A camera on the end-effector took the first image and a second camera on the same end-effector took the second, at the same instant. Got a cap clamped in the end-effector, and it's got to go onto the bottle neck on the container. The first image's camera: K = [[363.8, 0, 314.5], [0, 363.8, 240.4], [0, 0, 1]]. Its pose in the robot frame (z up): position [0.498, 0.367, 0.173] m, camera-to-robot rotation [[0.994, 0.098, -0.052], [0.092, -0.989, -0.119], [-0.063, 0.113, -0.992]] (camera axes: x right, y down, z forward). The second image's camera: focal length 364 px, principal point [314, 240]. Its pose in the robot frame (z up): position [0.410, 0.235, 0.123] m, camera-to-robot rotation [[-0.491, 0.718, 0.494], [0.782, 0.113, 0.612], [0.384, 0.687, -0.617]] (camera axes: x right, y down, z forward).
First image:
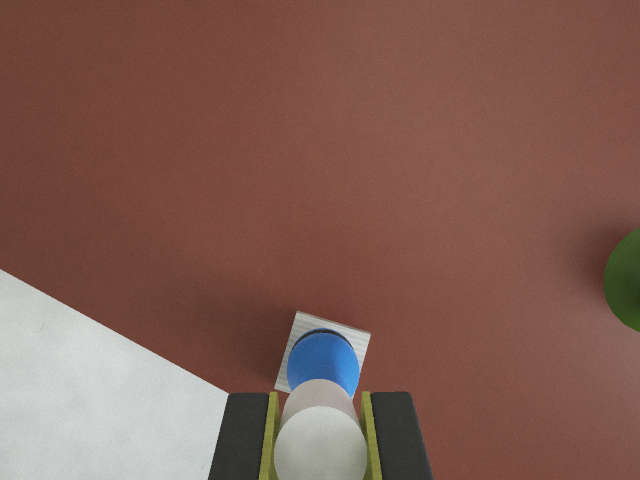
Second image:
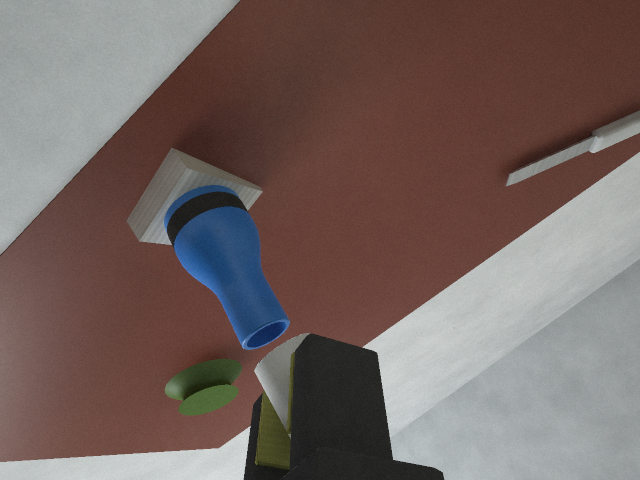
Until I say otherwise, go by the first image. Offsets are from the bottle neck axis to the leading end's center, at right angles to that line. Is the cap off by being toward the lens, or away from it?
Toward the lens, 1 mm.
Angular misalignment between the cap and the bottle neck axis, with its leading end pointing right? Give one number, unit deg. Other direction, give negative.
-1
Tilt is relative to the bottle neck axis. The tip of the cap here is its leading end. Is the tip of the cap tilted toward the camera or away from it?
away
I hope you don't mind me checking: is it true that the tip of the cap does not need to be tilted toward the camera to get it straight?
No
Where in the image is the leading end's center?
[319, 415]
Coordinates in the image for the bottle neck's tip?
[324, 409]
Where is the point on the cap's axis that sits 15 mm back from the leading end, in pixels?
[319, 436]
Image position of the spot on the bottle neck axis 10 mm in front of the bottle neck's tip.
[325, 422]
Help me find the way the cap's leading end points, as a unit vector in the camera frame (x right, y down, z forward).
[0.00, 0.13, 0.99]
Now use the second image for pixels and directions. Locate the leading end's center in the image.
[283, 352]
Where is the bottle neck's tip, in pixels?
[267, 334]
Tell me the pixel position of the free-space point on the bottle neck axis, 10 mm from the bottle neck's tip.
[280, 361]
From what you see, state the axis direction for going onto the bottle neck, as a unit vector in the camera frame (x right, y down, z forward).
[-0.50, -0.72, 0.48]
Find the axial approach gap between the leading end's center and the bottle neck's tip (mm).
8
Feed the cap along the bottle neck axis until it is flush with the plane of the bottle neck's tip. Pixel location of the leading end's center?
[272, 331]
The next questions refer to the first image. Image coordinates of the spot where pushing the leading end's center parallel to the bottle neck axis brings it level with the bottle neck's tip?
[319, 405]
